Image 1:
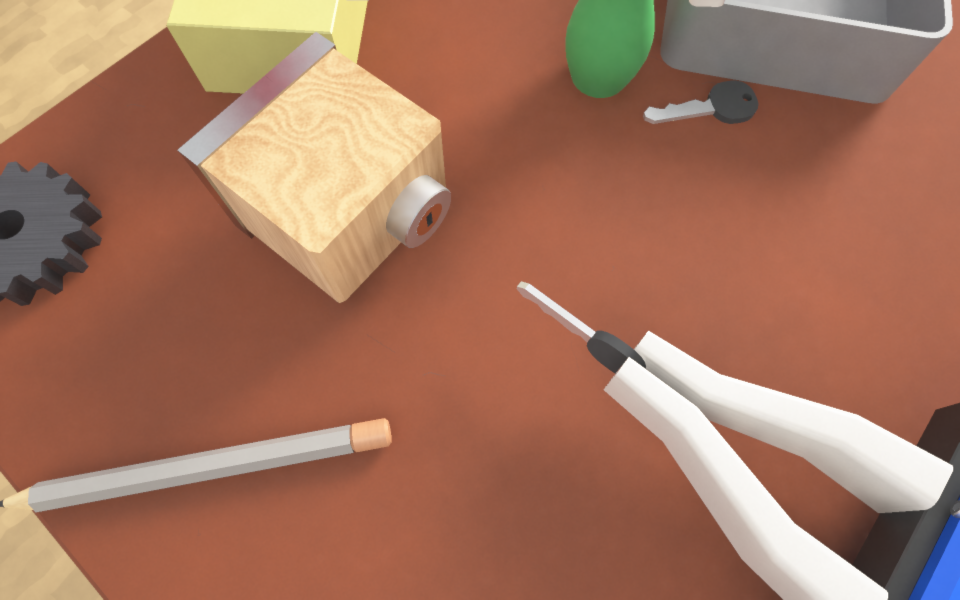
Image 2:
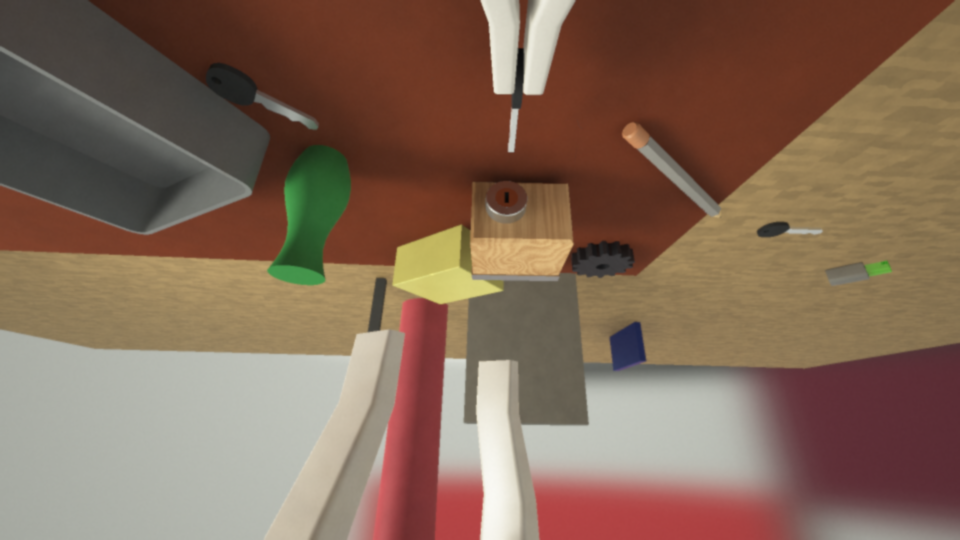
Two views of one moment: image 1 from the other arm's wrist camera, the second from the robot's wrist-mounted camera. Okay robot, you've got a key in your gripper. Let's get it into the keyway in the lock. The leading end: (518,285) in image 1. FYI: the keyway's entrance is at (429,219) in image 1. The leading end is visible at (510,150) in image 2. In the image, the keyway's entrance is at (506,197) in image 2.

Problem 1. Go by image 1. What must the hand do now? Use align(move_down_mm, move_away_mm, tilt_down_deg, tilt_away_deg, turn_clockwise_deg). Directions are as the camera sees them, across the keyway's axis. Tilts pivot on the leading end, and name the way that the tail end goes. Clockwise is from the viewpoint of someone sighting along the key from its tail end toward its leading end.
align(-0.1, -0.2, 0, 0, 0)
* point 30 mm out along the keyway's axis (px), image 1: (498,270)
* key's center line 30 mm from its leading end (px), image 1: (594,340)
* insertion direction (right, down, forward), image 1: [-0.78, -0.59, 0.22]
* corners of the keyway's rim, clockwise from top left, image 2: (504,192), (508,192), (509,203), (504,203)
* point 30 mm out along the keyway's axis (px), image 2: (509,162)
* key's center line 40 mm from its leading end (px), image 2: (517,75)
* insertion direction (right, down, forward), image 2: [-0.01, 0.40, 0.91]
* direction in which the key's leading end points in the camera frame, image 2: [-0.01, 0.40, 0.91]
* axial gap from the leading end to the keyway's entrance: 38.4 mm
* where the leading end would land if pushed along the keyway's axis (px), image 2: (506,197)
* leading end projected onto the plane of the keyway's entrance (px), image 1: (429,219)
